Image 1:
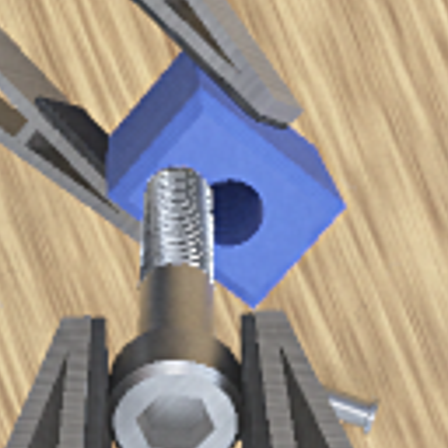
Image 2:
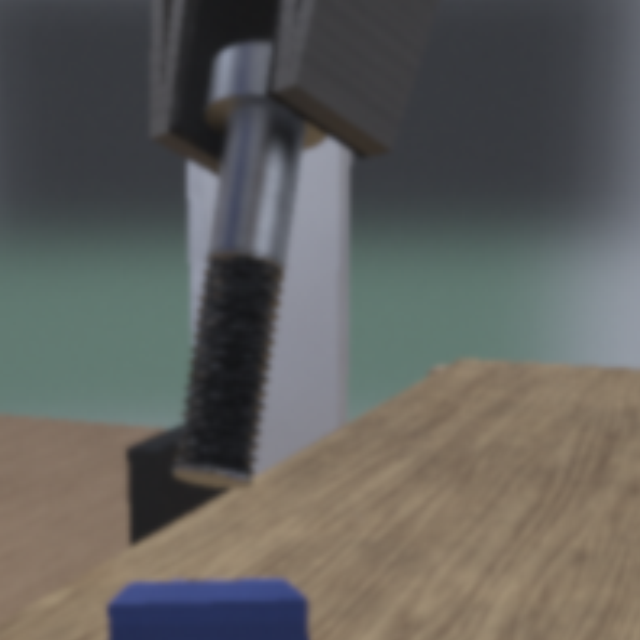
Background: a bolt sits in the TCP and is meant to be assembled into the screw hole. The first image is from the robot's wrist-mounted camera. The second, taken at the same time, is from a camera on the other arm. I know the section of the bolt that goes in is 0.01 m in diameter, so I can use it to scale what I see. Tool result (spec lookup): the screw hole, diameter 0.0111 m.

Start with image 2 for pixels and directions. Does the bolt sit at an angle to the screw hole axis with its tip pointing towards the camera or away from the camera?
towards
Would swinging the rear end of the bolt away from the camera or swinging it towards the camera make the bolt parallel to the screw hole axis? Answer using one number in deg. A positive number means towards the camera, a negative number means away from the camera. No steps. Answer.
5
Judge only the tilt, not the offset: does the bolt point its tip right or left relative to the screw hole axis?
left
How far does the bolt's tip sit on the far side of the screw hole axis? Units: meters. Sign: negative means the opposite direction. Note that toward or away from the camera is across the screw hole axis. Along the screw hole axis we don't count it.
-0.0111
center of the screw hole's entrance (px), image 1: (228, 213)
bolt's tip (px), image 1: (177, 194)
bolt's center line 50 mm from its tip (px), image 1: (175, 410)
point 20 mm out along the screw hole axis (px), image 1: (240, 259)
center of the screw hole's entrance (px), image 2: (212, 580)
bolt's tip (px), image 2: (213, 480)
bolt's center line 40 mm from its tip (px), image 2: (261, 161)
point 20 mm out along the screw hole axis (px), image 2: (209, 422)
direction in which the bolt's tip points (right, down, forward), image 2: [-0.14, 0.98, -0.16]
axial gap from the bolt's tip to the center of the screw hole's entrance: 0.0117 m
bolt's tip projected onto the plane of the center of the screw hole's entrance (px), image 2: (215, 580)
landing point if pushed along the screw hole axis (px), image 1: (174, 170)
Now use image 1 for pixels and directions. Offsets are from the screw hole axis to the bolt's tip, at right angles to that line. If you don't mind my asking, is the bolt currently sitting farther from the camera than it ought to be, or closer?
closer
